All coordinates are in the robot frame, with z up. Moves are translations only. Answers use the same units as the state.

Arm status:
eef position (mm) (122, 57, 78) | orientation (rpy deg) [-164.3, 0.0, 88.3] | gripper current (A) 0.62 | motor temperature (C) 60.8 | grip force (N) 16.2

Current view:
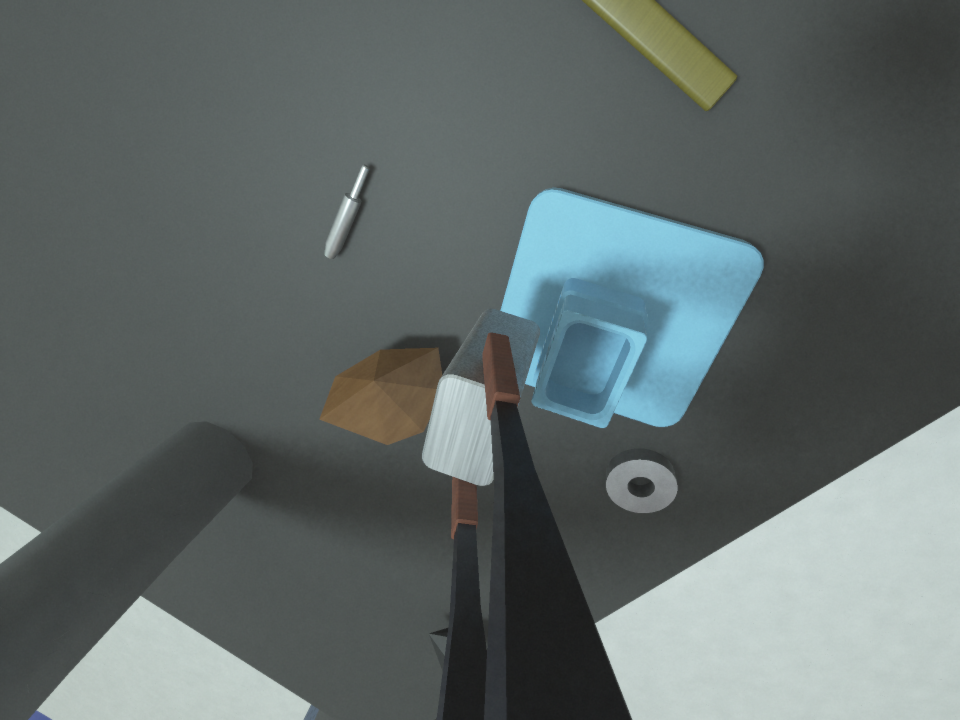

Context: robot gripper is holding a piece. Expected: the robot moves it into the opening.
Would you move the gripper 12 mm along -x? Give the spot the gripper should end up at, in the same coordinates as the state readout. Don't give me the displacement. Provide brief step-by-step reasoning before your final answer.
Now at (122, 57, 78)
Move by (-12, 0, 0)
x: 122 - 12 = 110
y: 57 + 0 = 57
z: 78 + 0 = 78
Answer: (110, 57, 78)
